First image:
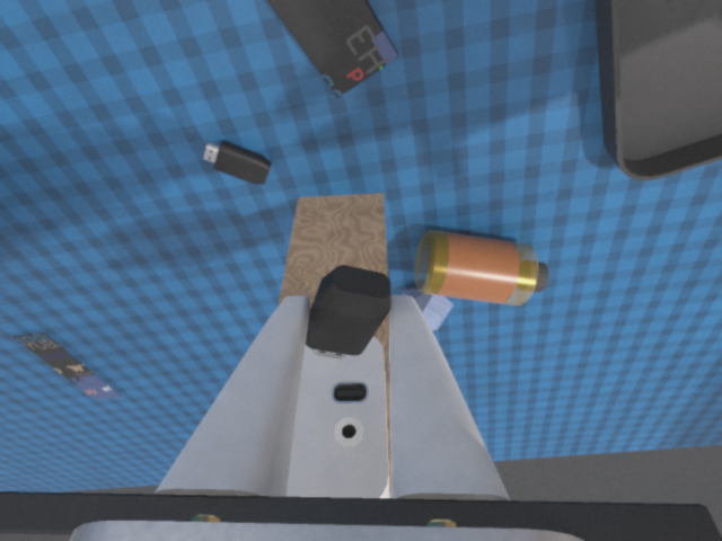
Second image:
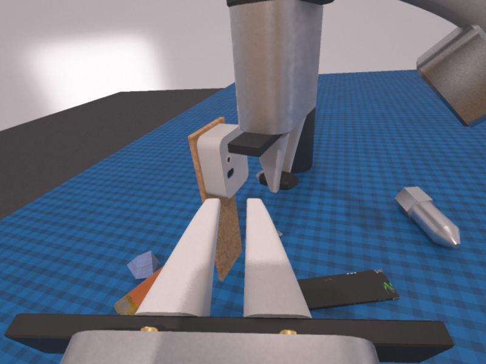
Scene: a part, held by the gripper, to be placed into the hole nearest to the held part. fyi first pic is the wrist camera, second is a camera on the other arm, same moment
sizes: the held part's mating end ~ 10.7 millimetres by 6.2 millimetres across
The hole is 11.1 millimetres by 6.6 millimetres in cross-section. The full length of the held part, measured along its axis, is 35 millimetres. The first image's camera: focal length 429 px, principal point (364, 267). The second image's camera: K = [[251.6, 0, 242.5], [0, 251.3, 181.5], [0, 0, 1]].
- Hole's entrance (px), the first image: (350, 392)
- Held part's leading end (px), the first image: (329, 348)
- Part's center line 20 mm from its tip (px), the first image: (346, 314)
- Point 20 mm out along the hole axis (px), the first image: (344, 359)
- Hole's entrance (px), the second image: (230, 173)
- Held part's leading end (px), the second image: (260, 174)
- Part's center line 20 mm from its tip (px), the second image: (278, 179)
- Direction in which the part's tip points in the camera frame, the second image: [-0.67, -0.20, 0.71]
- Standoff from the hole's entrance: 27.7 mm
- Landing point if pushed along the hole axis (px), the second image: (232, 170)
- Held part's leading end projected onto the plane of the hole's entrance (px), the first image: (339, 394)
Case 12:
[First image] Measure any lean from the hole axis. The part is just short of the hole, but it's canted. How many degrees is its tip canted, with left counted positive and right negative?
+18°
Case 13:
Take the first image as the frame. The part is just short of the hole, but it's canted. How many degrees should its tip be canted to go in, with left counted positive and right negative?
-18°
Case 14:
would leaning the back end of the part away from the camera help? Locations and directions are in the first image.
yes
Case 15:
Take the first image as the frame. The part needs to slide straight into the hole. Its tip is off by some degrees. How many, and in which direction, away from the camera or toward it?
12 degrees, away from the camera.
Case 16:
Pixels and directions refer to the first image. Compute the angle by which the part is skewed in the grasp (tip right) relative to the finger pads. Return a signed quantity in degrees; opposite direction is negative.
-19
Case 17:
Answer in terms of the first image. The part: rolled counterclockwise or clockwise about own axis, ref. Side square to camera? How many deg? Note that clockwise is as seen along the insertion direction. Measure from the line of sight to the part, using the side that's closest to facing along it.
19° counterclockwise
